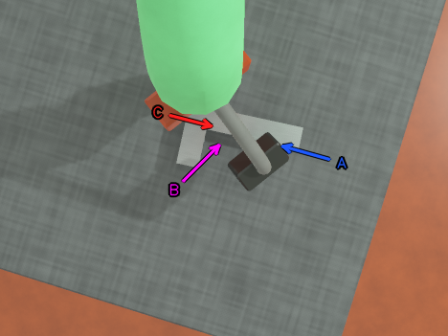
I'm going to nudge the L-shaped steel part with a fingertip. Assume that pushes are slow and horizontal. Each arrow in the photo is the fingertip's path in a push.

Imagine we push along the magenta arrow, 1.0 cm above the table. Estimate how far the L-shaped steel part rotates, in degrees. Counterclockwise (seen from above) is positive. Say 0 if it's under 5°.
0
